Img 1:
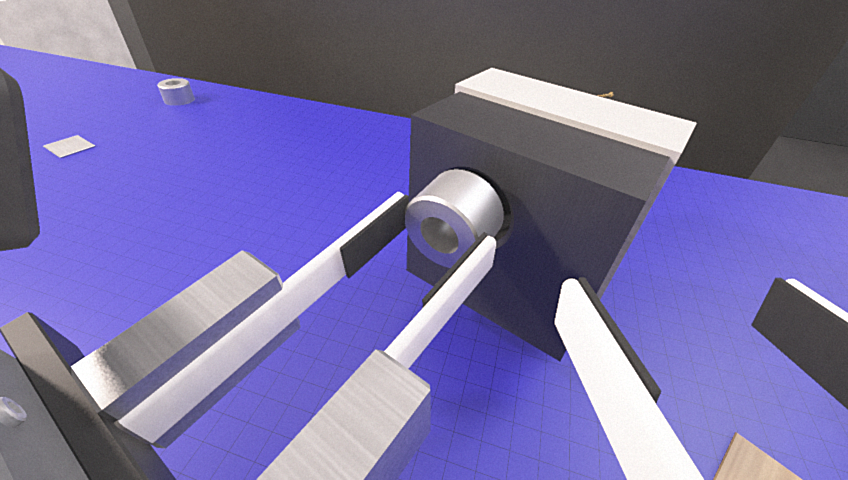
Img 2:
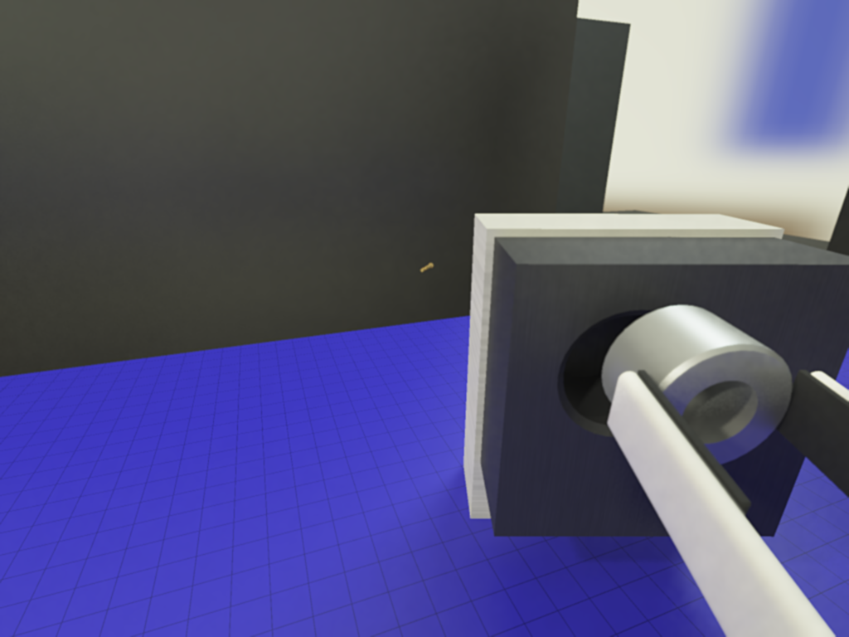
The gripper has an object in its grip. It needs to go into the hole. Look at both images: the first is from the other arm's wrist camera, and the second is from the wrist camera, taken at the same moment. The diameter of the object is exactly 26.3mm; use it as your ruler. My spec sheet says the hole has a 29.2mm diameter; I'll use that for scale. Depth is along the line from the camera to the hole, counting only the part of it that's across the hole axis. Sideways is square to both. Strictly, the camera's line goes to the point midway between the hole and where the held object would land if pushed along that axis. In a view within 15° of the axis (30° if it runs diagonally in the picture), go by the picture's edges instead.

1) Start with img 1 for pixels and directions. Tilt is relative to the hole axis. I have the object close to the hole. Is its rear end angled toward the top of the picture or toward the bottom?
Bottom
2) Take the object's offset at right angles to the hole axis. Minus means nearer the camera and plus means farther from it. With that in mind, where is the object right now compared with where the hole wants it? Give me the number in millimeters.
-7.7 mm
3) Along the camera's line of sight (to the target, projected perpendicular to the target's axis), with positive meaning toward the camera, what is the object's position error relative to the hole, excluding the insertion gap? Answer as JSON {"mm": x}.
{"mm": 7.7}
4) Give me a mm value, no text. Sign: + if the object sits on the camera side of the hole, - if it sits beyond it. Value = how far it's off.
7.7
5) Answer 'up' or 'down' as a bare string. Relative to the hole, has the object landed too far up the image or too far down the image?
up
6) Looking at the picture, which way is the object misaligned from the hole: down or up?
Up
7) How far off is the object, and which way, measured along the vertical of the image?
2.2 mm toward the top
